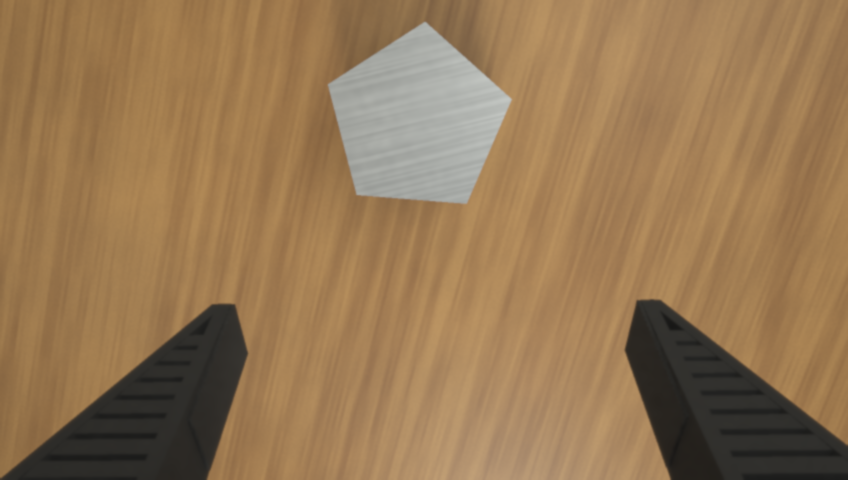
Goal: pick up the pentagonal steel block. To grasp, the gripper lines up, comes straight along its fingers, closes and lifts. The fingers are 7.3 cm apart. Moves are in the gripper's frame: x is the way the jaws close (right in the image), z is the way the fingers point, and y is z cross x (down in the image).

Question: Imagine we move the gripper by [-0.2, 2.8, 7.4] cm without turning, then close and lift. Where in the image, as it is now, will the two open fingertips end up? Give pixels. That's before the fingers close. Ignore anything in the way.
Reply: [311, 228] and [543, 225]

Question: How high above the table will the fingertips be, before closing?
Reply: 2.2 cm

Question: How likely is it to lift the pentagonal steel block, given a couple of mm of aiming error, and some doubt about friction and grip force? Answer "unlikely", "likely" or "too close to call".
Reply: unlikely

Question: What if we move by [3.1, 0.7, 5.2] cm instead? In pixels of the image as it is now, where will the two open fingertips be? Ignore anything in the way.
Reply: [412, 206] and [690, 202]

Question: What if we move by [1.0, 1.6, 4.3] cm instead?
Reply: [333, 257] and [613, 254]
